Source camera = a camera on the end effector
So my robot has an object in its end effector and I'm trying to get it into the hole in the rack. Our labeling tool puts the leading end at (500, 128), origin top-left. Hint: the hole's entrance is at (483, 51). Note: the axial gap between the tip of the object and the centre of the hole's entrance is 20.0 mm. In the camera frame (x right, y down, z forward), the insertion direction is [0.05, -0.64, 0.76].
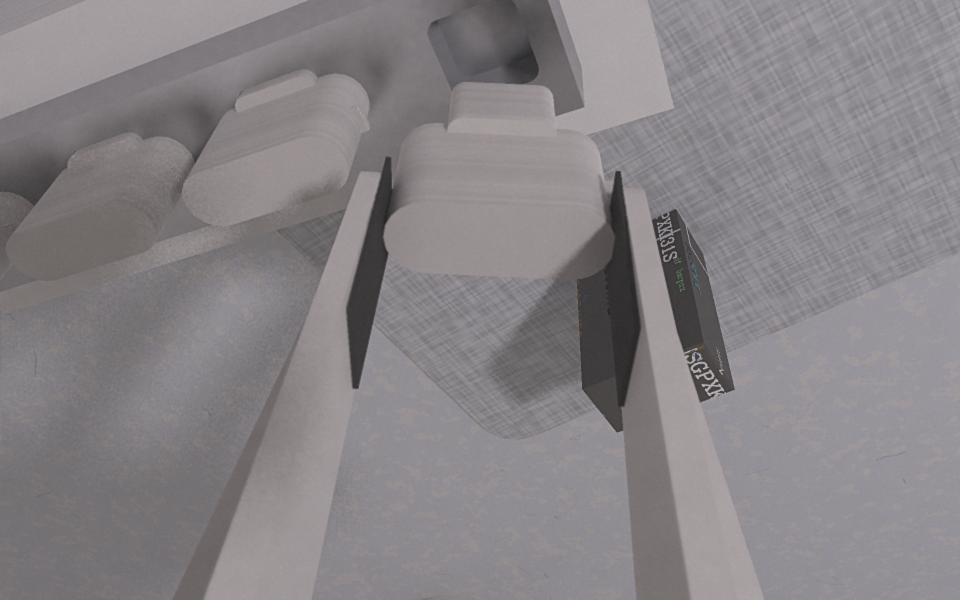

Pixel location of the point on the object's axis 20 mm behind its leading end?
(499, 187)
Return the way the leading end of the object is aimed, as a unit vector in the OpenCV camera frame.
[0.02, -0.61, 0.80]
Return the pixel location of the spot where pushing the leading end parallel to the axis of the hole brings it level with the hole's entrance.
(504, 76)
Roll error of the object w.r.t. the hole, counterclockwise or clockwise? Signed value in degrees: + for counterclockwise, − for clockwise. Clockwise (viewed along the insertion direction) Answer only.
-23.5
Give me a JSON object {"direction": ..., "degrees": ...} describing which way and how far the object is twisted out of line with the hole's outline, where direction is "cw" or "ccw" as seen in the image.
{"direction": "cw", "degrees": 23.5}
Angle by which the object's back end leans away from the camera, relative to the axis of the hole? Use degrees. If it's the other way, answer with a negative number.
-3.0
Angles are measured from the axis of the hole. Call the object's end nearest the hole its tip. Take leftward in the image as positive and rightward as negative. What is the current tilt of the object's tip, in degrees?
1.6°
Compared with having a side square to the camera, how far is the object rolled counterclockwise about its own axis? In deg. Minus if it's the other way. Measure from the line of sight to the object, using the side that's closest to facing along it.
-2.7
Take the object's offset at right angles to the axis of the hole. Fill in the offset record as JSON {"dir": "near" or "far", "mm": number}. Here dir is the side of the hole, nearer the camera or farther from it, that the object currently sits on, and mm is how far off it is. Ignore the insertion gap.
{"dir": "far", "mm": 4.5}
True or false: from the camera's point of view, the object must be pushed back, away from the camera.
False
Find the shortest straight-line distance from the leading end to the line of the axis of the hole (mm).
6.2
